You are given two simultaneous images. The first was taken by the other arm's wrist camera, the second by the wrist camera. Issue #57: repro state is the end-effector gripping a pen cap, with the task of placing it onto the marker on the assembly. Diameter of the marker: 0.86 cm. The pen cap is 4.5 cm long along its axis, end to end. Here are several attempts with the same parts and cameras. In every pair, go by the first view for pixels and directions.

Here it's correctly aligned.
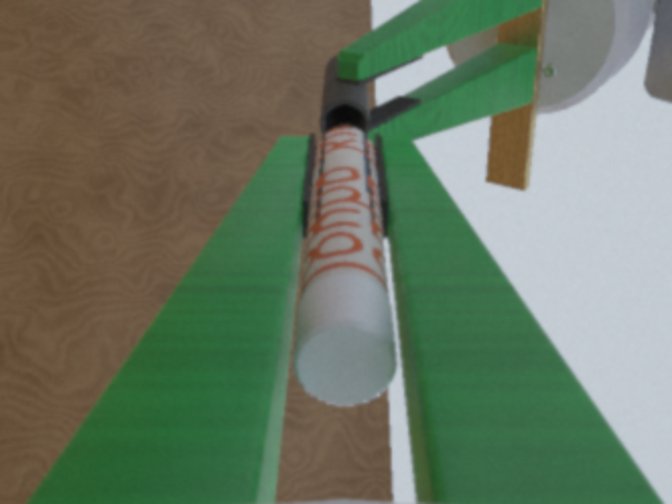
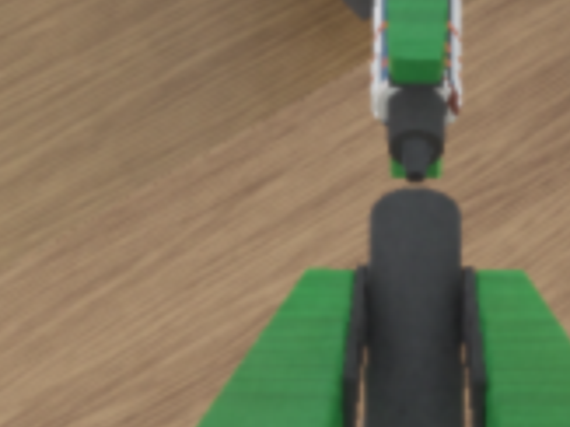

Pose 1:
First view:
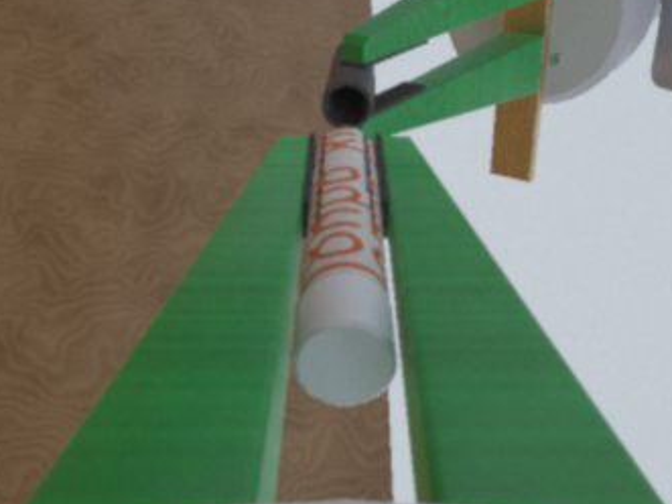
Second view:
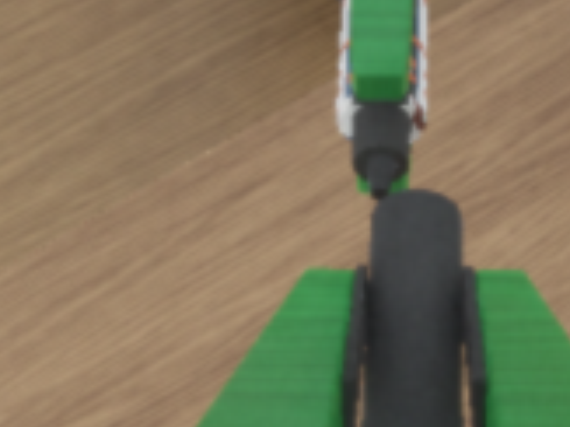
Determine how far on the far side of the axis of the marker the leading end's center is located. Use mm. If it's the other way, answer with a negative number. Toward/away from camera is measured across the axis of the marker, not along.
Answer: -5.0
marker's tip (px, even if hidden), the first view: (345, 133)

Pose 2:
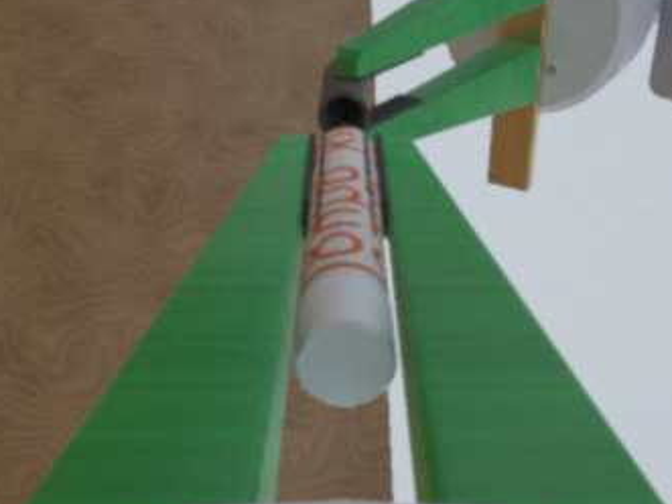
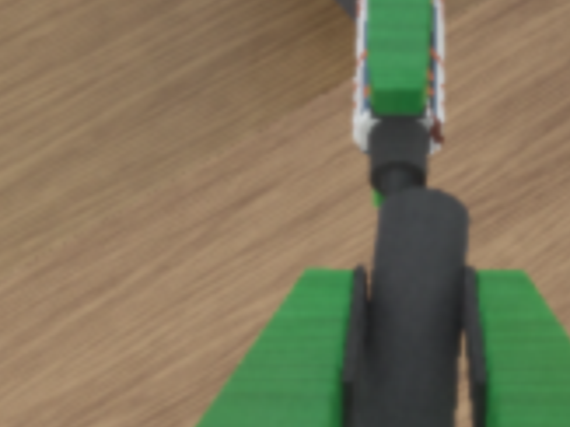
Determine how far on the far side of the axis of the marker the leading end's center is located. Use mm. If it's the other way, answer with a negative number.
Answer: -3.5
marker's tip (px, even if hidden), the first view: (345, 133)
